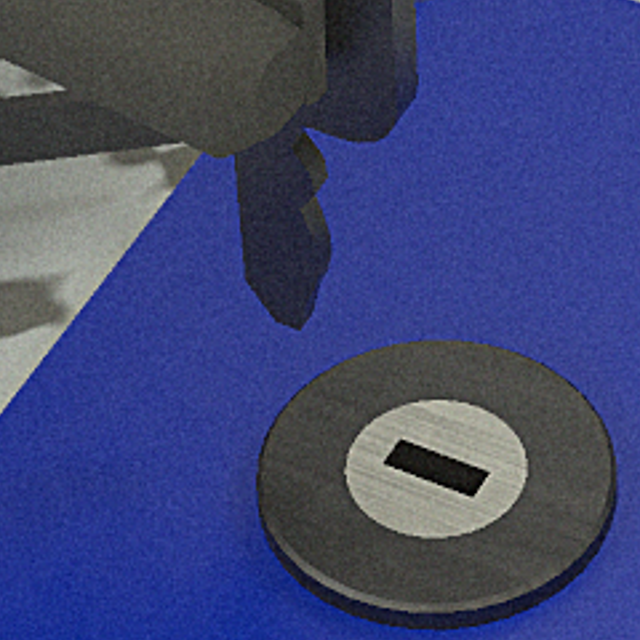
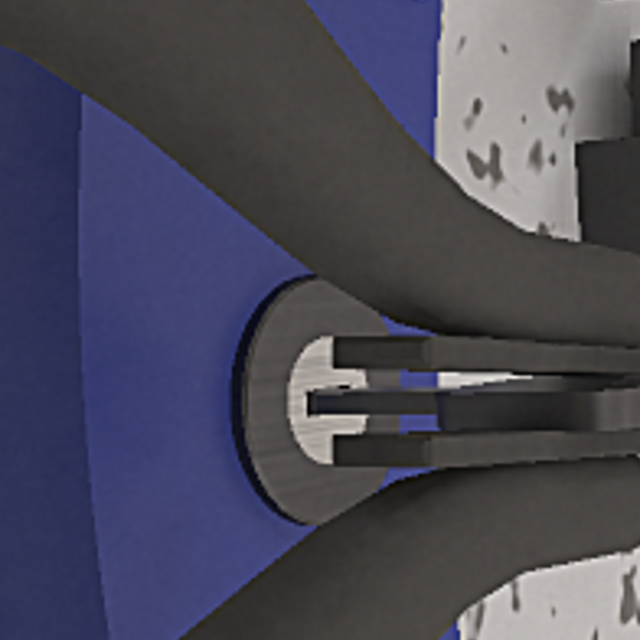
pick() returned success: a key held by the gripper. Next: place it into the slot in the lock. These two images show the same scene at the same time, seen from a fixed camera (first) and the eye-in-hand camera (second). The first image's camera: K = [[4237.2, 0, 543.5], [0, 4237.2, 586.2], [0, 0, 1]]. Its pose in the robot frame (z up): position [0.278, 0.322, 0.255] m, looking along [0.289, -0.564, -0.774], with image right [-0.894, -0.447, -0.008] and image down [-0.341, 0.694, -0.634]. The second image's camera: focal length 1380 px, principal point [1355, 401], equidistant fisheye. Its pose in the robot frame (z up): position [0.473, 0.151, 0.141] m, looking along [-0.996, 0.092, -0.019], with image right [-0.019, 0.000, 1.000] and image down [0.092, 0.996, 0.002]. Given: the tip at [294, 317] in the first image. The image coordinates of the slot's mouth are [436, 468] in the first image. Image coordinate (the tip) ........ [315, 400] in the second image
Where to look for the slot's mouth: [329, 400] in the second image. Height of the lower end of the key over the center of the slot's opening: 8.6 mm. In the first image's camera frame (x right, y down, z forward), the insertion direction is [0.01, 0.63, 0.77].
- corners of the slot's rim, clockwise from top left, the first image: [400, 438], [490, 472], [473, 498], [382, 464]
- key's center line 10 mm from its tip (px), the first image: [286, 210]
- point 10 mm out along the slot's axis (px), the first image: [432, 367]
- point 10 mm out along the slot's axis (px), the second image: [401, 400]
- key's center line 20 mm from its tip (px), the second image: [485, 400]
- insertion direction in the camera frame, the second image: [-1.00, 0.00, 0.02]
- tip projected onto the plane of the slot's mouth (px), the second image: [253, 400]
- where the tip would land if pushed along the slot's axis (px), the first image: [301, 404]
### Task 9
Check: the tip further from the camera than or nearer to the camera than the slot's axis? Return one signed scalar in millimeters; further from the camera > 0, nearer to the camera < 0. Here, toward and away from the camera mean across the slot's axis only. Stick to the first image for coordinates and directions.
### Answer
+6.4
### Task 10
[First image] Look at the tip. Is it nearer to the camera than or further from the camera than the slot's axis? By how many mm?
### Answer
6.4 mm further
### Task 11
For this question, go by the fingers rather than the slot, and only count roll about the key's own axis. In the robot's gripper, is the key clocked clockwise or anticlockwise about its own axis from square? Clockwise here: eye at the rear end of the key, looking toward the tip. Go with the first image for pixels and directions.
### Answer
anticlockwise
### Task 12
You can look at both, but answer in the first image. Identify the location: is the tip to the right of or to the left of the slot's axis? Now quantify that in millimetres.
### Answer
8.8 mm left
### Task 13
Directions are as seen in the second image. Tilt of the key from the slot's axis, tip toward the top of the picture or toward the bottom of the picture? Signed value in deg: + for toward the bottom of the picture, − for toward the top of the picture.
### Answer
0
